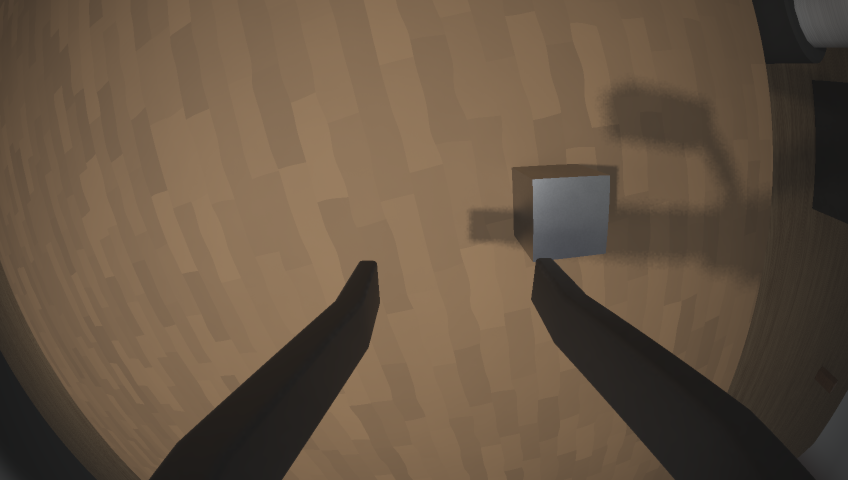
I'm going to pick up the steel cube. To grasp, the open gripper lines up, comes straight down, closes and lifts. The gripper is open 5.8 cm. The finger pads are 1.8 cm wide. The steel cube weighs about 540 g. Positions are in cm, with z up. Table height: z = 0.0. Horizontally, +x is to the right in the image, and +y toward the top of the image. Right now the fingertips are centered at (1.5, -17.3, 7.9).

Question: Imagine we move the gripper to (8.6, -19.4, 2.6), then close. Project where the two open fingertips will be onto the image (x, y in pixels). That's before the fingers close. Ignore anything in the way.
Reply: (524, 273) and (615, 270)

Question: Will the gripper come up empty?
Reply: Yes.

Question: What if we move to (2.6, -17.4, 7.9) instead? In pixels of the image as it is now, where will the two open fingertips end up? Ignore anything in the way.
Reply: (408, 286) and (559, 282)

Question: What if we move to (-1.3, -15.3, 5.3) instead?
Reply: (320, 212) and (455, 209)

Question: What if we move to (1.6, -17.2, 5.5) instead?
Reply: (388, 256) and (520, 254)

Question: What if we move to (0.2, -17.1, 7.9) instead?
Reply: (344, 278) and (501, 276)
